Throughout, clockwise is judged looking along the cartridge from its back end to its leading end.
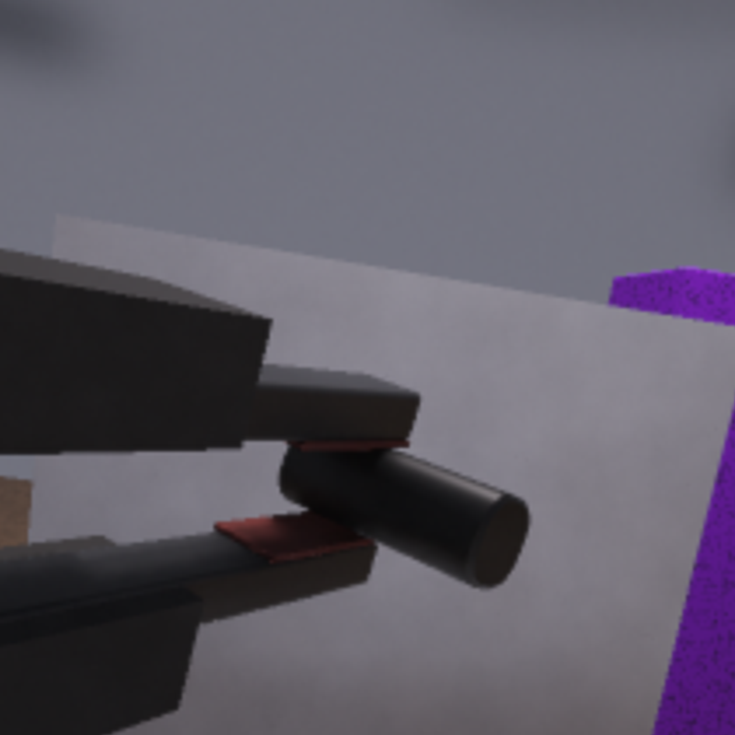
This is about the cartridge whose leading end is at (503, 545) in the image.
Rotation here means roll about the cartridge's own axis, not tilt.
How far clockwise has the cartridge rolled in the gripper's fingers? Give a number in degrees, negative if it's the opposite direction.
-14.6
